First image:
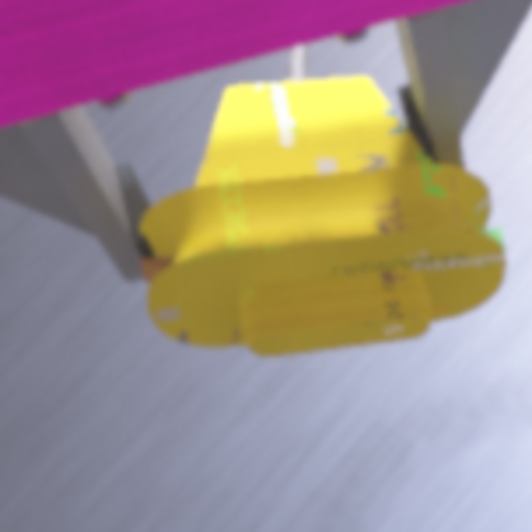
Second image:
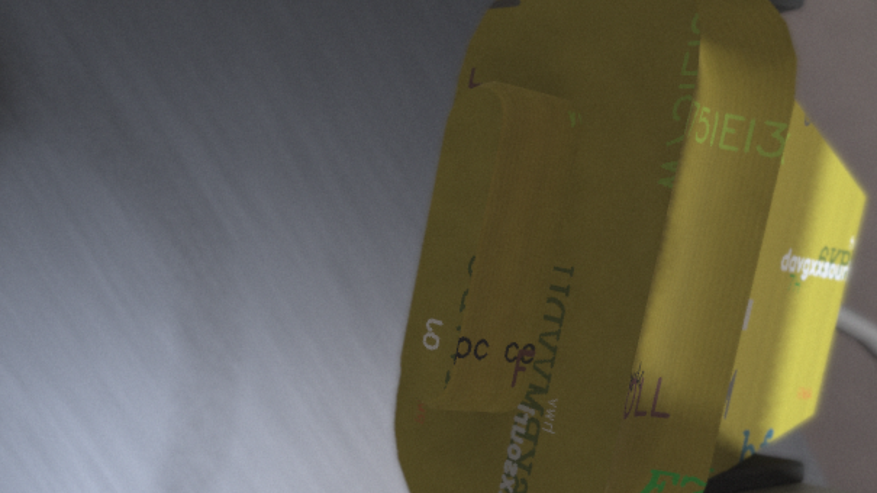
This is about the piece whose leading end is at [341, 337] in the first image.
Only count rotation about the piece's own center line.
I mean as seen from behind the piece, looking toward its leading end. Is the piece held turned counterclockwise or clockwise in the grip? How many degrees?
9° counterclockwise
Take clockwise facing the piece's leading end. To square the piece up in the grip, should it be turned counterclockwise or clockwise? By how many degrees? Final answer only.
9° counterclockwise
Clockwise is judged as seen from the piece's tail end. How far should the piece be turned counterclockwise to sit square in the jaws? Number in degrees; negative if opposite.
-9
